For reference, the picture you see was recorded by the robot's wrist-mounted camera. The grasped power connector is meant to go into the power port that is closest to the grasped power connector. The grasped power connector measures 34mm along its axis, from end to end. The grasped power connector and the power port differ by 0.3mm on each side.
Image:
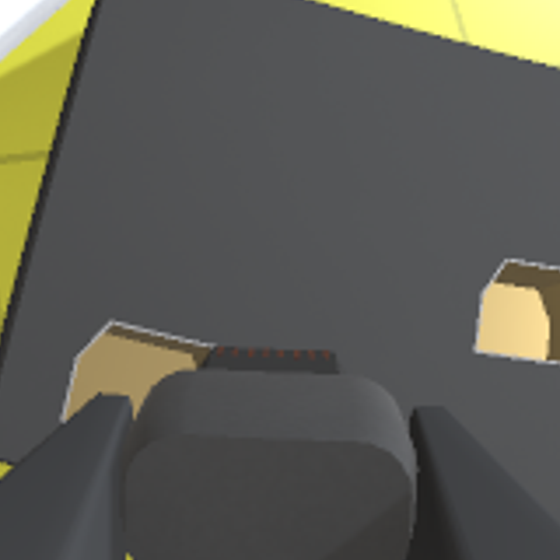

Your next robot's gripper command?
Swing the grasped power connector's tail end 15° to the right and 17° toward the top of the picture, pivoting on its tip. Turn it 11° clockwise, as seen from its tail end. Shift the grasped power connector 0.0095 m to the left and 0.0016 m toward the top of the picture. Then slide it straight in.
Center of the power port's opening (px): (153, 387)
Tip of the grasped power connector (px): (271, 402)
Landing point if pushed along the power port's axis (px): (231, 403)
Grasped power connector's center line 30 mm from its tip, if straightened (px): (372, 398)
